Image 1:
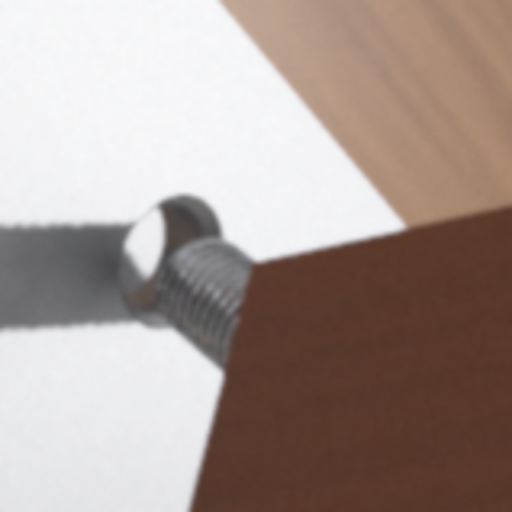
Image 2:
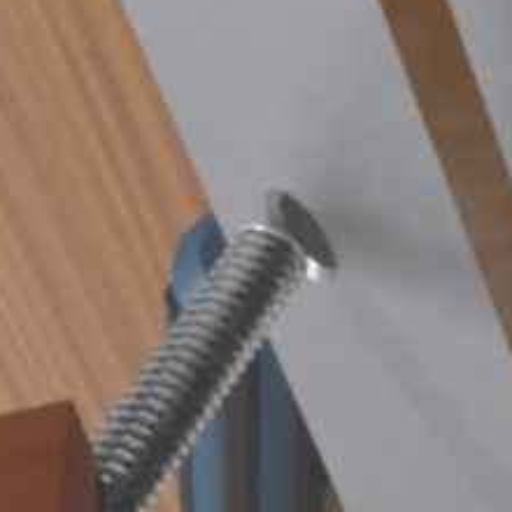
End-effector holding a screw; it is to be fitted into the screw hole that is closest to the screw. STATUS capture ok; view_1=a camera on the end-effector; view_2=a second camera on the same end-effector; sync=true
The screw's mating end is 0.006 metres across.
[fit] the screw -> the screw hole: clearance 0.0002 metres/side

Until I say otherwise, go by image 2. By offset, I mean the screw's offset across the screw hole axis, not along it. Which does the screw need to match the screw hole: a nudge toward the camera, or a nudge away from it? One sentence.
It needs a nudge away from the camera.
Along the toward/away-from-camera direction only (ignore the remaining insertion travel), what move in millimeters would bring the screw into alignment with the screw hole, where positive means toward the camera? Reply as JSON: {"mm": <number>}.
{"mm": -0.8}
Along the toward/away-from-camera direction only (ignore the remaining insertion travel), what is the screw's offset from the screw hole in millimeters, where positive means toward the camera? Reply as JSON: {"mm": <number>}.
{"mm": 0.8}
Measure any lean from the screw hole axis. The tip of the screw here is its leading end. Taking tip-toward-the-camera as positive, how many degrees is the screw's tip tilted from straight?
-8 degrees
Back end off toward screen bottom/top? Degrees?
Toward screen bottom, 19°
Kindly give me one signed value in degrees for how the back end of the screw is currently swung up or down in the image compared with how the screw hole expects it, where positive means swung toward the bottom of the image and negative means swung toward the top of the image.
+19°
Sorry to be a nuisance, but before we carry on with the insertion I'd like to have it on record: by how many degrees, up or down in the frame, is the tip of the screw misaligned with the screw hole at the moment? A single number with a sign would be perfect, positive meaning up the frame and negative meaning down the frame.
+19°
